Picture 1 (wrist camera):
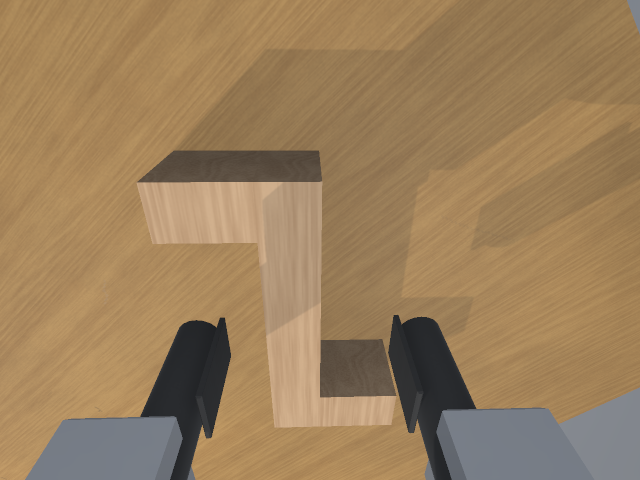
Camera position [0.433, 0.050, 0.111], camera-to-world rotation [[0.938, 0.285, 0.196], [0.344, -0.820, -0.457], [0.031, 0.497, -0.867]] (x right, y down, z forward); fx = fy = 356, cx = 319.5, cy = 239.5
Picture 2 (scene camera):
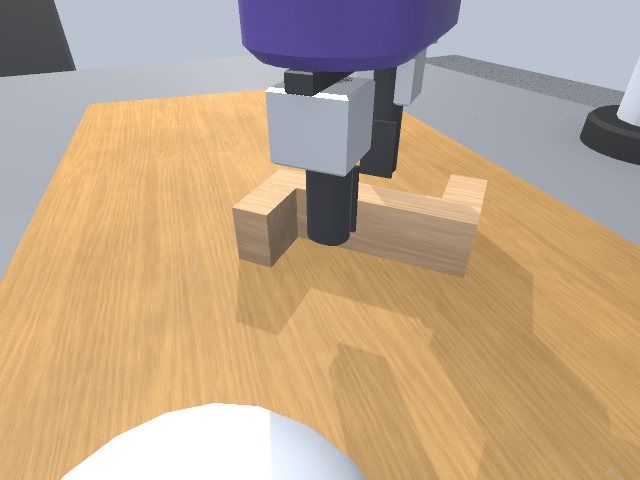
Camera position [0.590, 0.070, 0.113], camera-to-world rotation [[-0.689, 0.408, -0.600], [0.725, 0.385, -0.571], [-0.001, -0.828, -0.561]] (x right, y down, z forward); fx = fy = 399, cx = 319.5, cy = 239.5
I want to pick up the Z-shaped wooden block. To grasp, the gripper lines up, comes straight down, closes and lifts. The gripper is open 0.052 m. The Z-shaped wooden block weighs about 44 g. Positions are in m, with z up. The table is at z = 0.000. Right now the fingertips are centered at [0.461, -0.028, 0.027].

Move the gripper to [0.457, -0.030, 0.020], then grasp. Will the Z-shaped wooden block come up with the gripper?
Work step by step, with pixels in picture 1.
Open fingertips: [219, 321] and [374, 319]
Their height above the table: 0.020 m
Way in: clear.
The fingers overlap it by 0.008 m from their tips.
Width at the pads: 0.016 m
Once gripped, the pads press on it head-on.
Weight: about 44 g
Center of mass: [294, 302], 0.003 m horizontally from the middle of where it's gripped
The pads can hold that.
Answer: Yes
